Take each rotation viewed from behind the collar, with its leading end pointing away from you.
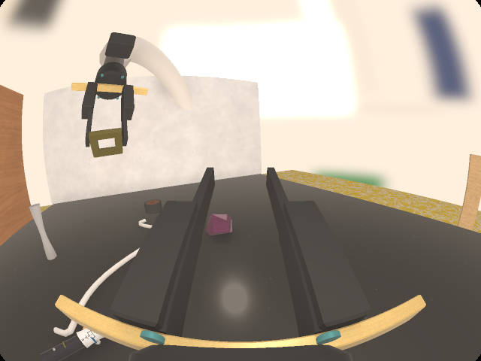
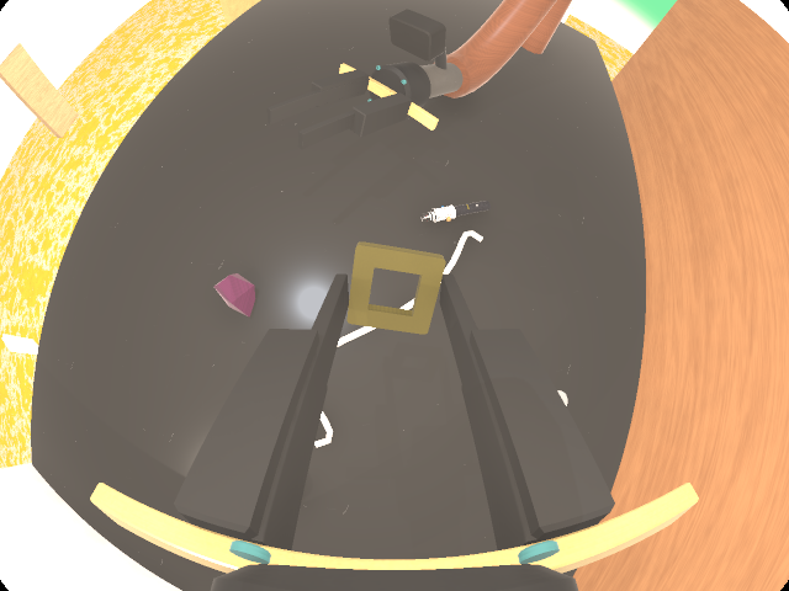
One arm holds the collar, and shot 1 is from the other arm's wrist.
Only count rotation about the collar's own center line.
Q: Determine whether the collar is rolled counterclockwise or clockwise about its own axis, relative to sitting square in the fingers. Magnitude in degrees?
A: Clockwise, 10°
